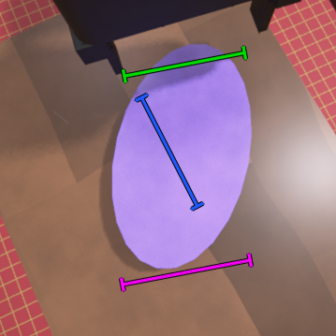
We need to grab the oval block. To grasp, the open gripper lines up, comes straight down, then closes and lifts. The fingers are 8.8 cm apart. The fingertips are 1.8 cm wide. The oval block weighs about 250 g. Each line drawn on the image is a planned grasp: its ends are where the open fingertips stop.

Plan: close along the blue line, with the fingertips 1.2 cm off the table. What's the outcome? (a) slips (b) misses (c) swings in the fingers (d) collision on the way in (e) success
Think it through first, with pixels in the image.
Open fingertips: [141, 97] and [197, 206]
Way in: a finger hits the oval block at [209, 199].
Answer: d
